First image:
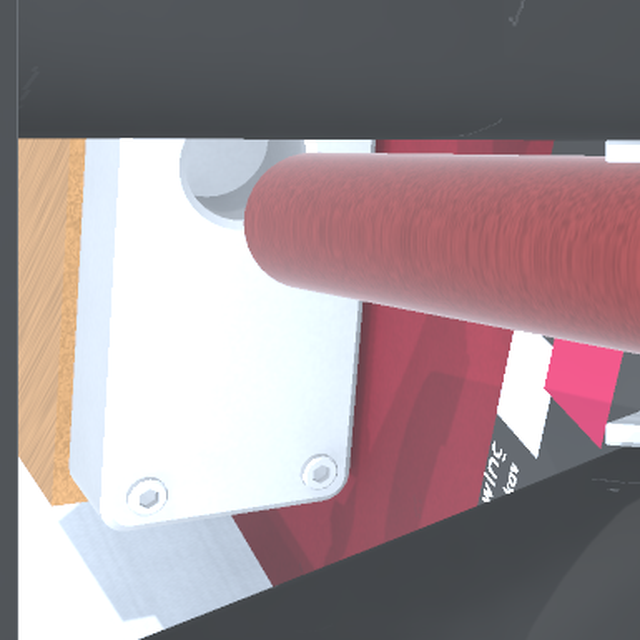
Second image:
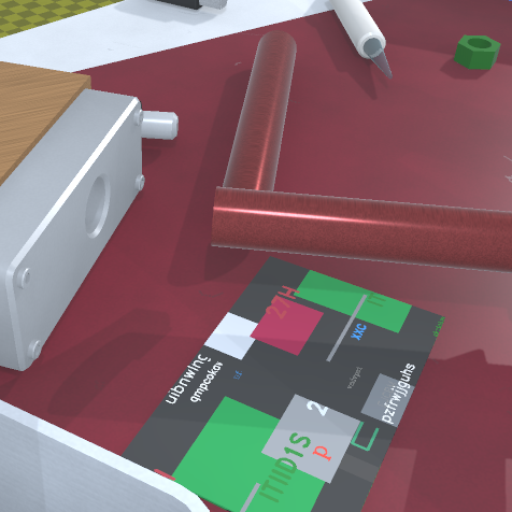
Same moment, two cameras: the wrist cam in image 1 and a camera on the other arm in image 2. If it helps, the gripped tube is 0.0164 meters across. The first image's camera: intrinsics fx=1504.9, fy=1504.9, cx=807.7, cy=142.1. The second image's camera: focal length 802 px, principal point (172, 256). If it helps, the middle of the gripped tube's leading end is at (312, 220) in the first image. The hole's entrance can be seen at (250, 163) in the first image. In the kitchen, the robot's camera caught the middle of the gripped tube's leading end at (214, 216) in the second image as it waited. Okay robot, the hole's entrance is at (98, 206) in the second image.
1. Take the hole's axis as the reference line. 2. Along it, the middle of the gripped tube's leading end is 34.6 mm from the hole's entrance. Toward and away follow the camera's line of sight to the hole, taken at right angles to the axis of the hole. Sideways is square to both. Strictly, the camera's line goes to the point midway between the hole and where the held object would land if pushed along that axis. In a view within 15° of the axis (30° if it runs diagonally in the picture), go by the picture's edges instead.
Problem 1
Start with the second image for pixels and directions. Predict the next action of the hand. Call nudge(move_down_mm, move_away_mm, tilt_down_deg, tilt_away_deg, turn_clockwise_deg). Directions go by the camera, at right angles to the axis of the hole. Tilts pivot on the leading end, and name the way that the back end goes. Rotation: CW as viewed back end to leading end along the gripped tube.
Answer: nudge(3.6, 2.8, 6, -9, 0)
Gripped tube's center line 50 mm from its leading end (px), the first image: (521, 242)
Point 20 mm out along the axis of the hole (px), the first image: (304, 193)
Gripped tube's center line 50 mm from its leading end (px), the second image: (398, 232)
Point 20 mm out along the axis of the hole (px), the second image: (163, 219)
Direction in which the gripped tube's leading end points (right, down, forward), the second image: [-0.99, -0.09, 0.09]
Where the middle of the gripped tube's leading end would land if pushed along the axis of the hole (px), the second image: (97, 193)
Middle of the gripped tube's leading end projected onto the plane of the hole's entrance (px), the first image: (217, 163)
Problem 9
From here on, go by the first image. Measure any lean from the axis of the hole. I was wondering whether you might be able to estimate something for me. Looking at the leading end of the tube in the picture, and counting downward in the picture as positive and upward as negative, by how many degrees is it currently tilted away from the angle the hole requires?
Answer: +10°
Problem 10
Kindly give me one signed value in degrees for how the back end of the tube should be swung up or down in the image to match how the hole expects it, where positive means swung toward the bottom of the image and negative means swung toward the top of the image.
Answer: +10°
